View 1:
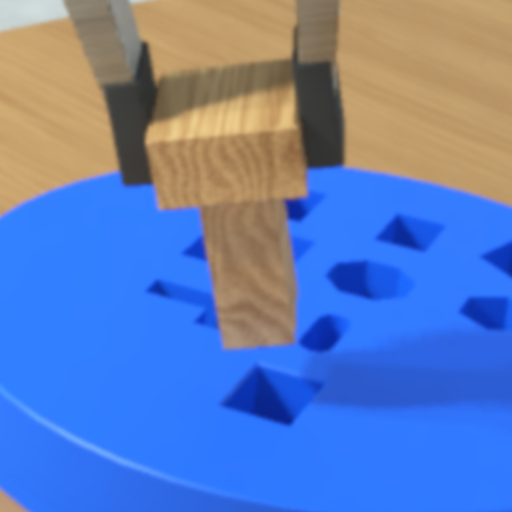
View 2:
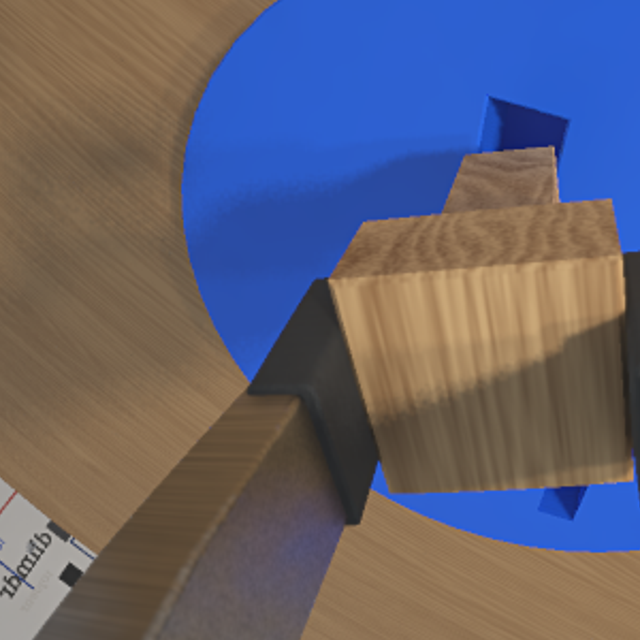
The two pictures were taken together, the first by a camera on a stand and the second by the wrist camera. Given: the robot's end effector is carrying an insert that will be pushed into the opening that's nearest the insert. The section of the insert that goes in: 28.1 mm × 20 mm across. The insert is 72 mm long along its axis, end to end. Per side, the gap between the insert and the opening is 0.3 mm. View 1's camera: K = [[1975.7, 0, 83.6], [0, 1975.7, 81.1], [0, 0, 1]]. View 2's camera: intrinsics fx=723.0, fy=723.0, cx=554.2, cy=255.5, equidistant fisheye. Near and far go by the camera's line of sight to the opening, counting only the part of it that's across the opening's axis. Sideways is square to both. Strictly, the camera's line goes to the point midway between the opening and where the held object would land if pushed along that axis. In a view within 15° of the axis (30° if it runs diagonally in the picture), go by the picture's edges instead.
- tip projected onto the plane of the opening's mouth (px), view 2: (538, 166)
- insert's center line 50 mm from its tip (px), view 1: (236, 167)
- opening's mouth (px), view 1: (273, 393)
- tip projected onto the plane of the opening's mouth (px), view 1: (254, 387)
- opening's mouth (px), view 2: (516, 159)
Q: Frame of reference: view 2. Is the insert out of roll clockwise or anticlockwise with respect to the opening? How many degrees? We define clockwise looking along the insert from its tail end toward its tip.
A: anticlockwise, 19 degrees
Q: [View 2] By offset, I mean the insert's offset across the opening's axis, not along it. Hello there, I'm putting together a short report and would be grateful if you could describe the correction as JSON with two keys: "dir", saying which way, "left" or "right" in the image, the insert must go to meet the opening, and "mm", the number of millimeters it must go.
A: {"dir": "left", "mm": 5.8}
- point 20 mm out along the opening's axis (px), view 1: (280, 330)
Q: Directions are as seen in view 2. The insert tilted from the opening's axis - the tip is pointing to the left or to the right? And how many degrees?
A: left, 7 degrees
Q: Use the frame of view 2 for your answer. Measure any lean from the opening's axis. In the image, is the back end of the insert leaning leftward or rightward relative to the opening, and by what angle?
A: Rightward, 7°
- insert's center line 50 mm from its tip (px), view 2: (501, 317)
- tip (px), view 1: (261, 321)
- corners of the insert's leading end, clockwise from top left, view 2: (470, 157), (549, 149), (560, 254), (486, 261)
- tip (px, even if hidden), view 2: (516, 207)
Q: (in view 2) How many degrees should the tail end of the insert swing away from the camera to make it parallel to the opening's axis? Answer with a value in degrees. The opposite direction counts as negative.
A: 13
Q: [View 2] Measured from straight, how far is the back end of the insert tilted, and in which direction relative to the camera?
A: 13°, toward the camera
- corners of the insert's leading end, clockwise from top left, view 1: (232, 298), (294, 292), (292, 345), (228, 350)
